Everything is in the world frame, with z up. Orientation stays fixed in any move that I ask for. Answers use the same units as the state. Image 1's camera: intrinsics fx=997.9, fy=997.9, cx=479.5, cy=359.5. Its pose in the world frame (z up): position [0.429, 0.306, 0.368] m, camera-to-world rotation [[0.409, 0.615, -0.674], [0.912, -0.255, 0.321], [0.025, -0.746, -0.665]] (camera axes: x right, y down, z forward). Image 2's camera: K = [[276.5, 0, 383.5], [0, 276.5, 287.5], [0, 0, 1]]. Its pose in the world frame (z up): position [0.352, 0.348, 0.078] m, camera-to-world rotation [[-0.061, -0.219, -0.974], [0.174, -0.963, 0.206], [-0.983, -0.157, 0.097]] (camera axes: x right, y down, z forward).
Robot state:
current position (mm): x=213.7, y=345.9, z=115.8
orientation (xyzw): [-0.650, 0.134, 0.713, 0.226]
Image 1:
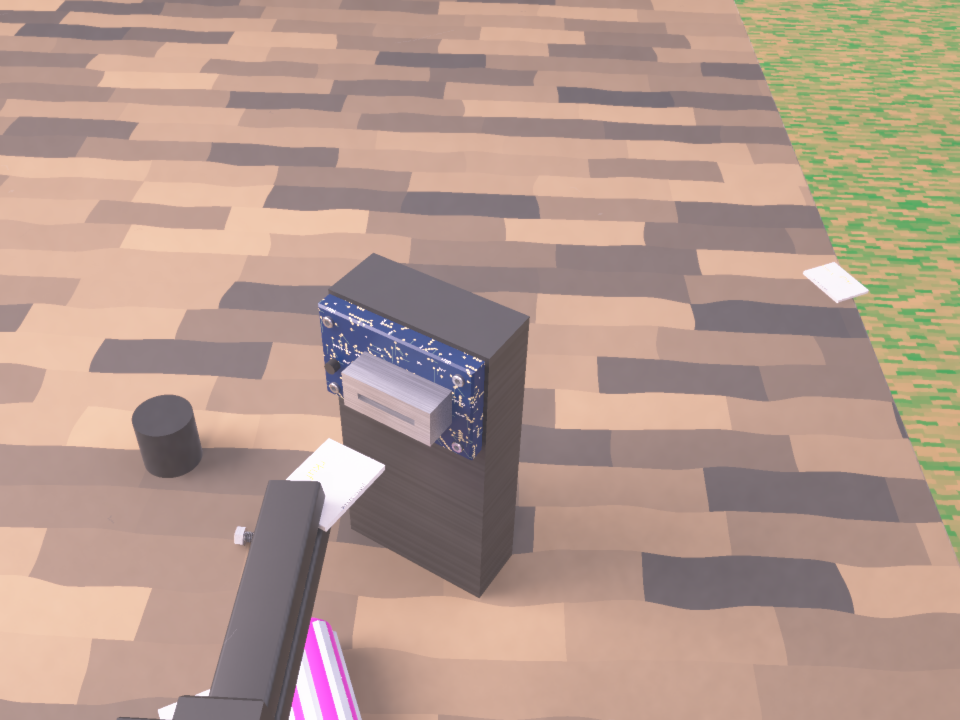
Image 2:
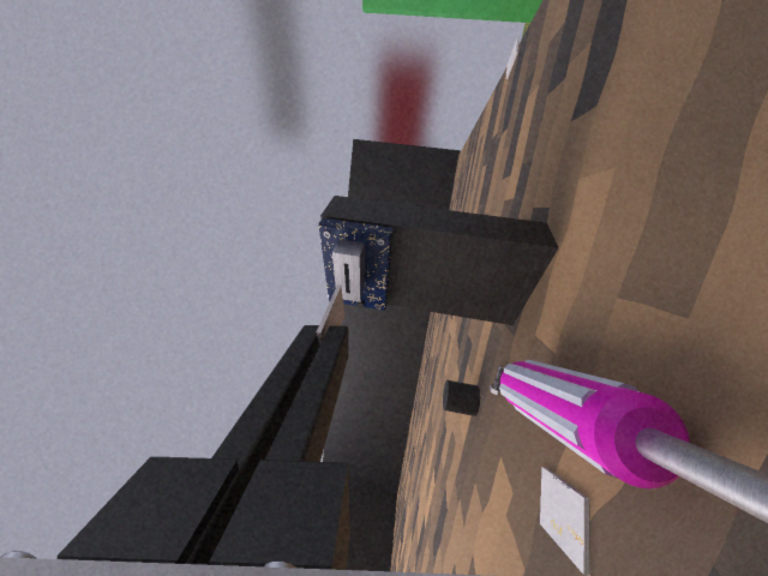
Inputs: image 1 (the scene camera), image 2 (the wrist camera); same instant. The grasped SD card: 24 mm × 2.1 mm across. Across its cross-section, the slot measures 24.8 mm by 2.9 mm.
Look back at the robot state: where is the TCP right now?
x=213.7, y=345.9, z=115.8
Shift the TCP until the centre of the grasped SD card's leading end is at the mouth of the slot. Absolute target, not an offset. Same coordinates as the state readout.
x=199.8, y=361.5, z=118.4
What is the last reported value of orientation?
[-0.650, 0.134, 0.713, 0.226]
